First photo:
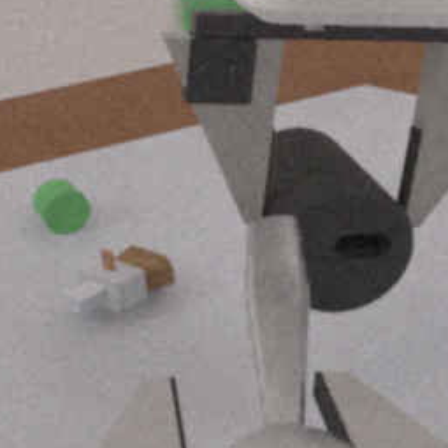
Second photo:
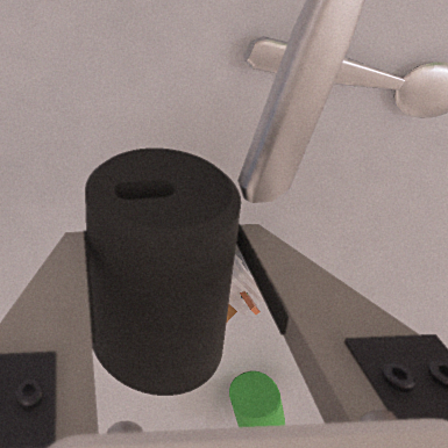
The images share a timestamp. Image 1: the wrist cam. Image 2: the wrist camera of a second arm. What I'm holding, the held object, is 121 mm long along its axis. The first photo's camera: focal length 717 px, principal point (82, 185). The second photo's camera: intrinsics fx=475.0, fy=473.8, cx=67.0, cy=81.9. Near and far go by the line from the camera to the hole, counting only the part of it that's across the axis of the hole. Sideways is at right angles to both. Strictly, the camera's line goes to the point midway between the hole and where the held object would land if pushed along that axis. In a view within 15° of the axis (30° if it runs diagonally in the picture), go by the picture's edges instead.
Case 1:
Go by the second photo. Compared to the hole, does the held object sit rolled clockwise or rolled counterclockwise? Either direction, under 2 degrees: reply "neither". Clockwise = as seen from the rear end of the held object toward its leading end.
Counterclockwise

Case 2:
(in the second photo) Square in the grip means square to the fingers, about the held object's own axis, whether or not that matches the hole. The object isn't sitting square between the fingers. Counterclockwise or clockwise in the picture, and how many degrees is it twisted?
Counterclockwise, 12°

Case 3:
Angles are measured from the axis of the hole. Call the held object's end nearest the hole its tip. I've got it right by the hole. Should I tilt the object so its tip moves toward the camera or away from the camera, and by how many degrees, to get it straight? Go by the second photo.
Tip away from the camera, 4°

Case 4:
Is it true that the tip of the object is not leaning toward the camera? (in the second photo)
No

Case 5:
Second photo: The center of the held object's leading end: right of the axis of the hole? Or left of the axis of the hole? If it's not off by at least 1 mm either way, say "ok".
Right

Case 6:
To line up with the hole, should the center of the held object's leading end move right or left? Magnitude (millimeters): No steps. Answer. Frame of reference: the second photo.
Left, 26.3 mm

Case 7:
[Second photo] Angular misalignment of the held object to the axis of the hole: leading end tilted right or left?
Left

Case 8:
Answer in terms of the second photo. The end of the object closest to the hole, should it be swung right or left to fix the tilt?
It should be swung right.
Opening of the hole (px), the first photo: (363, 246)
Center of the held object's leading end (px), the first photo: (272, 222)
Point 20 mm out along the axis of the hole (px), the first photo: (392, 284)
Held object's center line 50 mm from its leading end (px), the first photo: (278, 326)
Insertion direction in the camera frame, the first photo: [0.01, -0.37, 0.93]
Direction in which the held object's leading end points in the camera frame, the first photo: [0.22, -0.36, 0.91]
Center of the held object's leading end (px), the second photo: (258, 197)
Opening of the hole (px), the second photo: (144, 189)
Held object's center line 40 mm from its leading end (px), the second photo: (322, 34)
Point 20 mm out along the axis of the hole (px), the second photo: (146, 117)
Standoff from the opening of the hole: 1.5 mm
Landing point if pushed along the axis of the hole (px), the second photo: (257, 203)
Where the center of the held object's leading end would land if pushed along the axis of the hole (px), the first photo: (271, 219)

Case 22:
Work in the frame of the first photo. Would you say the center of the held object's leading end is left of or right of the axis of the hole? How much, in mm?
Left, 15.6 mm

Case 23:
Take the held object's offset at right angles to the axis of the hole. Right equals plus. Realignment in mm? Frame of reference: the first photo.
15.6 mm
